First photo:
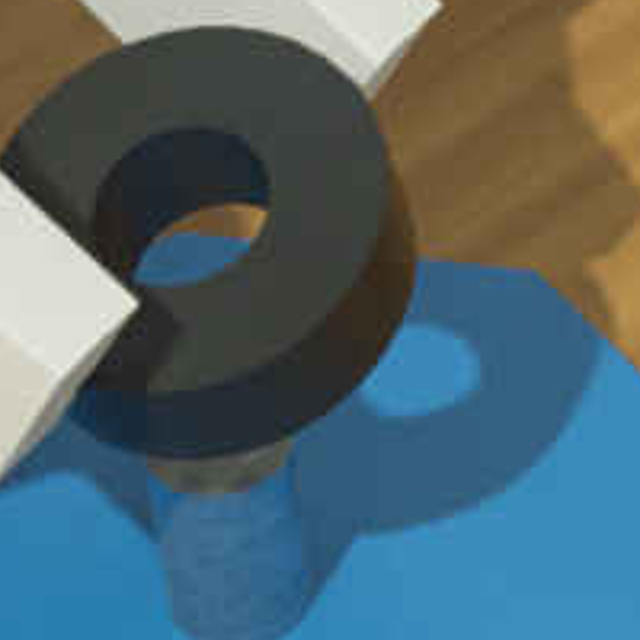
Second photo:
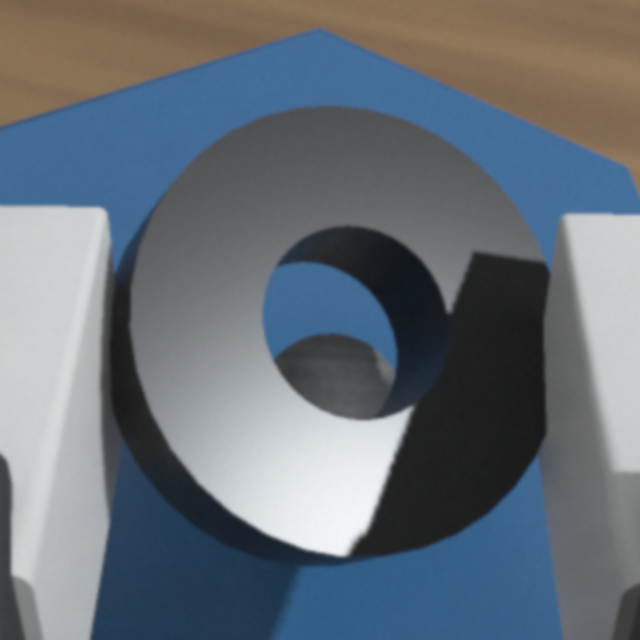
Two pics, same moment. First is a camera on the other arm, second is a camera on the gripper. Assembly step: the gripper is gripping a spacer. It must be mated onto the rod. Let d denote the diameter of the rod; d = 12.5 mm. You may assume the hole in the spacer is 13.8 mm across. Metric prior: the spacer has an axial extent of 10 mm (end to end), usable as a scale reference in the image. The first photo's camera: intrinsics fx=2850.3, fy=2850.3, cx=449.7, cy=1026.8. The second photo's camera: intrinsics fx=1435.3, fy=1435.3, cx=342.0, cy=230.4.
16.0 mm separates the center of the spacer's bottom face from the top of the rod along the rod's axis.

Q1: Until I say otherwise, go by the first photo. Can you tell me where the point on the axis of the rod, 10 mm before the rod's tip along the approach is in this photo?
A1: (203, 348)
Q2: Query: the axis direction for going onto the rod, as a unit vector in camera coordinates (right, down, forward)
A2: [0.04, 0.59, 0.81]
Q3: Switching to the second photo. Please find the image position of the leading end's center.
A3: (311, 351)
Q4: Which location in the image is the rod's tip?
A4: (330, 403)
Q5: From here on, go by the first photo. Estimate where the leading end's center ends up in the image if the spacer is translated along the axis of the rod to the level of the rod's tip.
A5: (239, 437)
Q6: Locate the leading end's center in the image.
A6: (217, 281)
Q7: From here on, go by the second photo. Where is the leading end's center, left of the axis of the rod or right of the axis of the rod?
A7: Left
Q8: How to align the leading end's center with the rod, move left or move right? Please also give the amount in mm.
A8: 1.5 mm right
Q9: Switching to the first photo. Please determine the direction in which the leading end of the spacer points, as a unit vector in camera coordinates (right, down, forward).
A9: [0.21, 0.32, 0.92]
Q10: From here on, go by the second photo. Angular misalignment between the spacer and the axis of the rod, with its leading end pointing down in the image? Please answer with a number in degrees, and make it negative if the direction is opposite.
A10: 0.5
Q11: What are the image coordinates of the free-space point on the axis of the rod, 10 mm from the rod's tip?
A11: (330, 381)
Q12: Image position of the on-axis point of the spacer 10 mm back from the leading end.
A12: (357, 321)
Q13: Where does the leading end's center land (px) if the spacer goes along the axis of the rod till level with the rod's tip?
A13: (313, 390)
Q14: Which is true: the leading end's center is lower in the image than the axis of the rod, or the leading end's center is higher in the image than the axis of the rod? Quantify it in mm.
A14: 1.2 mm higher
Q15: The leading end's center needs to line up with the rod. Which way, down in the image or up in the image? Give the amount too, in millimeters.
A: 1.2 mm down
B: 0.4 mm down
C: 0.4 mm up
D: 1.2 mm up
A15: A
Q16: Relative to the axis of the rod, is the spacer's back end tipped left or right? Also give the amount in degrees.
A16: 19.3 degrees right
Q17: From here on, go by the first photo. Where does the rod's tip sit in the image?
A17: (217, 443)
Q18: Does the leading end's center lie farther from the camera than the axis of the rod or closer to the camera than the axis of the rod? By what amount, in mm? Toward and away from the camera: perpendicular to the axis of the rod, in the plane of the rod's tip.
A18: 0.4 mm farther
